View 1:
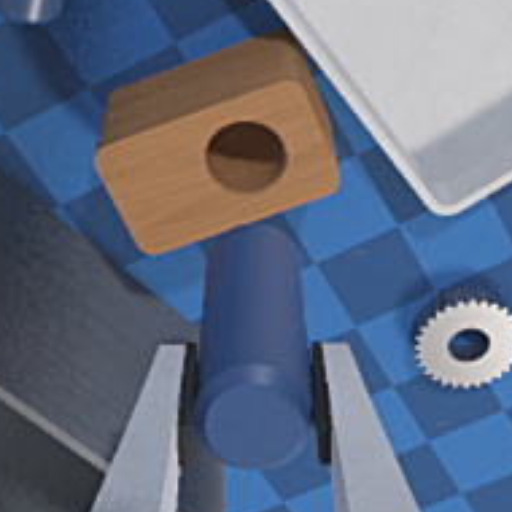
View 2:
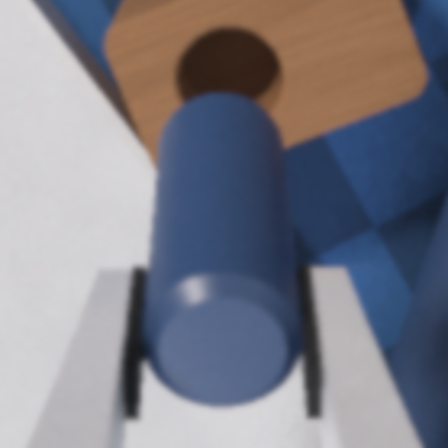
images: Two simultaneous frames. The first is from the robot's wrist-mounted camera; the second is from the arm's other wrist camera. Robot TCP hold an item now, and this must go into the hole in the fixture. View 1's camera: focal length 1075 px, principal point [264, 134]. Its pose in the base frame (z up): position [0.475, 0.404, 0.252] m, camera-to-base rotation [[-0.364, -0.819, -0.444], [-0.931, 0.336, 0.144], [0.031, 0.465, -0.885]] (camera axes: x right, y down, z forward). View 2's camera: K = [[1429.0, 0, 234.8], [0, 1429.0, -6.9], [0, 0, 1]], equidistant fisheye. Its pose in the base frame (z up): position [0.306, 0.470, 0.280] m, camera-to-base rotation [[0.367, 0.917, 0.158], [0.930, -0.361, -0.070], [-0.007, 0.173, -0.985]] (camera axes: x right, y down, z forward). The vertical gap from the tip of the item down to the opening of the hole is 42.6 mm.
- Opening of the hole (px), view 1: [245, 158]
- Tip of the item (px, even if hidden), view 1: [253, 261]
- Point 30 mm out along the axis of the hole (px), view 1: [247, 227]
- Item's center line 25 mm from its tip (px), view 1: [253, 323]
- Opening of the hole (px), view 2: [230, 79]
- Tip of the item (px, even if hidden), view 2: [220, 145]
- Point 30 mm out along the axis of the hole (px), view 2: [228, 123]
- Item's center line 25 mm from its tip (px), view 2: [221, 223]
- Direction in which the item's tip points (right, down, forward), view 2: [-0.01, -0.32, 0.95]
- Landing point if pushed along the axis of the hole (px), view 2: [224, 79]
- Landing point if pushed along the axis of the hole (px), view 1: [249, 158]

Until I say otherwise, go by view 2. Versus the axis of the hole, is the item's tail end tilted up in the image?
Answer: No

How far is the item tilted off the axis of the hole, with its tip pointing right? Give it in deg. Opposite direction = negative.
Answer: -1
